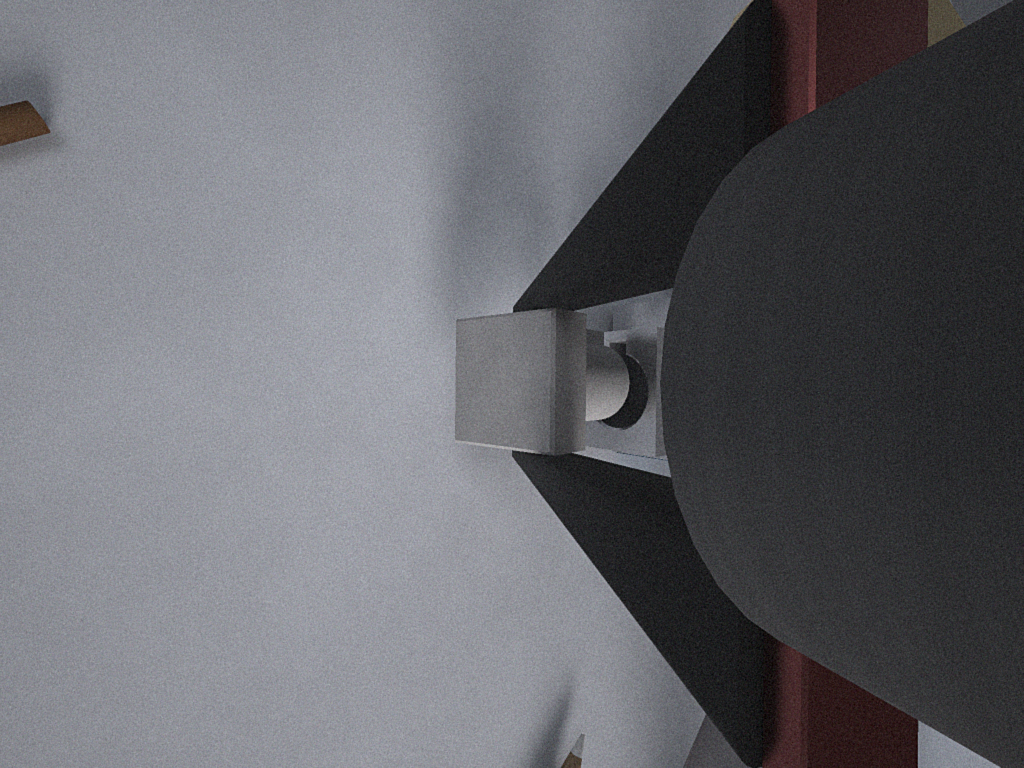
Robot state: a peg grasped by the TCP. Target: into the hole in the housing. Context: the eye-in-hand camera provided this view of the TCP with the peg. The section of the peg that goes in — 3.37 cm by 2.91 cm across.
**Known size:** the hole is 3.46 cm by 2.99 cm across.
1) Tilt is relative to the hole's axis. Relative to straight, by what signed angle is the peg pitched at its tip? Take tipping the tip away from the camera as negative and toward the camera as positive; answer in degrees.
-11°
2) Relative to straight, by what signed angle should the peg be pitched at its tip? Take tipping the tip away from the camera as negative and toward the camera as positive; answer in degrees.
+11°
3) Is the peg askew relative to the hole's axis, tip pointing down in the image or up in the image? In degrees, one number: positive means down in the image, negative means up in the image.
0
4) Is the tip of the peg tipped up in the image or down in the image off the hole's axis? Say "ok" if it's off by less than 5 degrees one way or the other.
ok
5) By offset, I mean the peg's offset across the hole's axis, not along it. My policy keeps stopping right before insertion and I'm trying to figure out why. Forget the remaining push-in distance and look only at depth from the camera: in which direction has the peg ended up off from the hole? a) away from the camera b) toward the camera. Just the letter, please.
a
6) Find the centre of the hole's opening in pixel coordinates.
(615, 390)
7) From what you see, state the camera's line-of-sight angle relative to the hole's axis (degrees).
40 degrees
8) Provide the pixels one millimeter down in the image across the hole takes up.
2.5
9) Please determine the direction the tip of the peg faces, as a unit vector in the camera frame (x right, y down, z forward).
[0.66, 0.00, 0.75]
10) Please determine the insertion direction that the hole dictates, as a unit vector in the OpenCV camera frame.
[0.79, 0.01, 0.61]
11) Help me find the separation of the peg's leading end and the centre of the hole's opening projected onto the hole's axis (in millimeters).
9.9 mm
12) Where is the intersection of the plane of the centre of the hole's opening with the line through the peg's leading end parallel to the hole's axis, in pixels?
(613, 382)
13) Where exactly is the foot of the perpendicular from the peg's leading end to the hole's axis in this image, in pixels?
(598, 390)
